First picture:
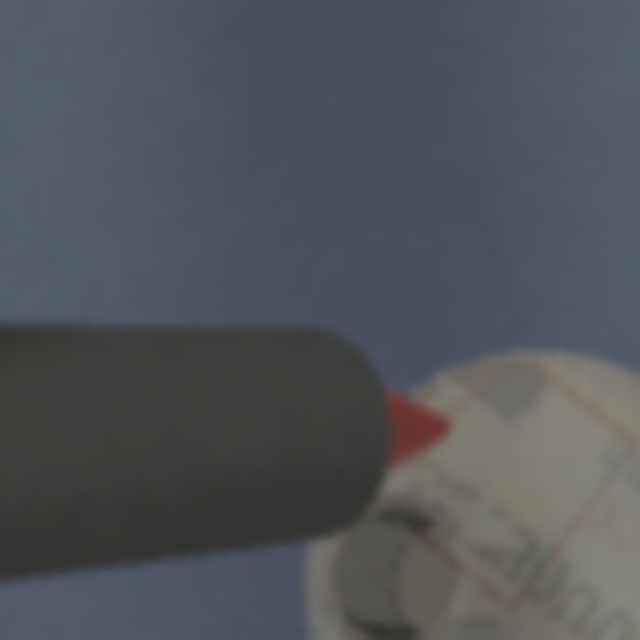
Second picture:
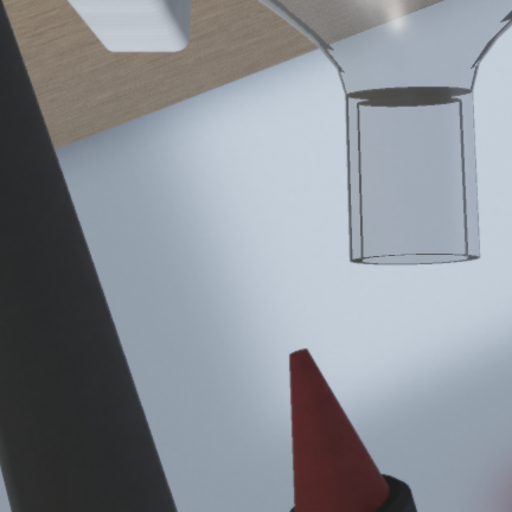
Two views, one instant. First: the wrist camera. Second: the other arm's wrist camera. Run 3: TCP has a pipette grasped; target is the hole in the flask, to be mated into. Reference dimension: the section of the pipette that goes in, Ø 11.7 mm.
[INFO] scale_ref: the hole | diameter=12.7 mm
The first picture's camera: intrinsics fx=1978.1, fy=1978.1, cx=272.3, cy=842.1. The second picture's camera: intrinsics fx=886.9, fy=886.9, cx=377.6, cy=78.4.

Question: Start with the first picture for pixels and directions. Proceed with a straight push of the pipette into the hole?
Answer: No. Tilt the pipette's back end 10 degrees toward the top of the picture and 11 degrees nearer to the camera, pivoting on its leading end. Shift the pipette 14 mm toward the bottom of the picture and 5 mm further from the camera. Then push it straight in.
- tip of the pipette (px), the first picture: (438, 426)
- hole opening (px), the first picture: (394, 575)
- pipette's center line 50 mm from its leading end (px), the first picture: (39, 451)
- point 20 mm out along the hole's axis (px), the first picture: (313, 564)
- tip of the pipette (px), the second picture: (298, 352)
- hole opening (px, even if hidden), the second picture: (414, 258)
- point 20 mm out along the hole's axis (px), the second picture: (420, 434)
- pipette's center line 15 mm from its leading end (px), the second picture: (333, 474)
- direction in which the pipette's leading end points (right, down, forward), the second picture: [-0.28, -0.96, 0.04]
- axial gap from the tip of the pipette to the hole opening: 11 mm
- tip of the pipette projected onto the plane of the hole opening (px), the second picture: (296, 260)
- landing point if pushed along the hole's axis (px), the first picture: (476, 440)
